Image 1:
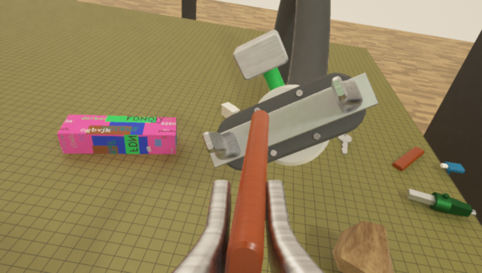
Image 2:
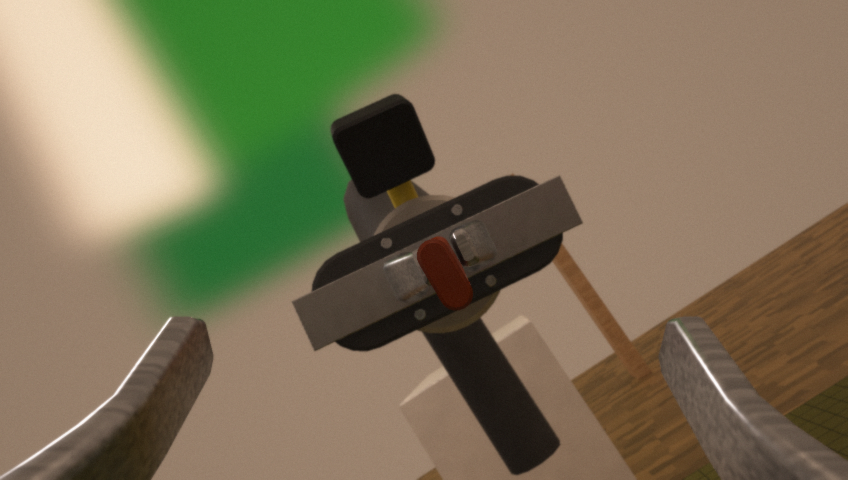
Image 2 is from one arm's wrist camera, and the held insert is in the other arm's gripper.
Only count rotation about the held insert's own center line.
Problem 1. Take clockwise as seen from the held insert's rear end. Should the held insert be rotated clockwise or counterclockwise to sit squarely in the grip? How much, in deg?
5° counterclockwise
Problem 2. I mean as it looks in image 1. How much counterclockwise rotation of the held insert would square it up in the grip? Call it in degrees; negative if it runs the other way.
5
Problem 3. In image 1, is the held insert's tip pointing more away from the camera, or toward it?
away
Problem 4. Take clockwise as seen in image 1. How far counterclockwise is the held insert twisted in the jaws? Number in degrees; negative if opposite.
-5
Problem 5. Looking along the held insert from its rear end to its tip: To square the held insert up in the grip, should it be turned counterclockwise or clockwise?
counterclockwise
